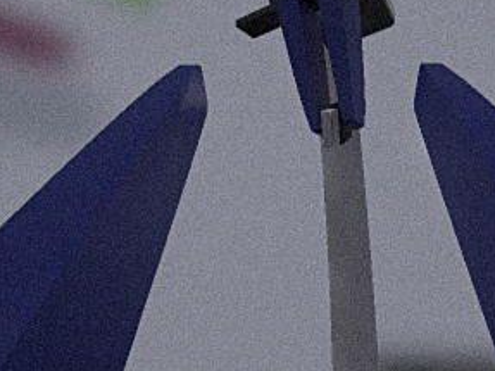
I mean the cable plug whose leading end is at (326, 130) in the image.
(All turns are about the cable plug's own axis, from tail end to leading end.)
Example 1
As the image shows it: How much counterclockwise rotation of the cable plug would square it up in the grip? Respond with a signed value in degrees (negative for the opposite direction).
+16
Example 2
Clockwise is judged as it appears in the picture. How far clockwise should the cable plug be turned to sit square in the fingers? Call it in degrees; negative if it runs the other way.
-16
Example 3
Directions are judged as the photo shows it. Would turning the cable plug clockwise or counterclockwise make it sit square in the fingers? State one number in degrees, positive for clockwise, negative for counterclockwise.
-16
